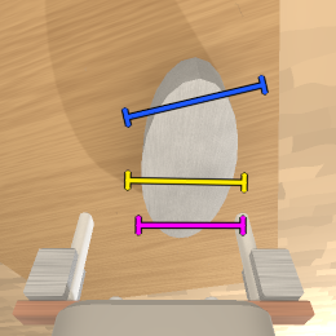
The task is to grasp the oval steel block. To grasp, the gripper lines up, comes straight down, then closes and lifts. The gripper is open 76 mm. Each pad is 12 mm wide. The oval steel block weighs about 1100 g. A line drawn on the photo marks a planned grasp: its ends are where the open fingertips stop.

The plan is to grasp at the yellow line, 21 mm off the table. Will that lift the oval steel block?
Yes.
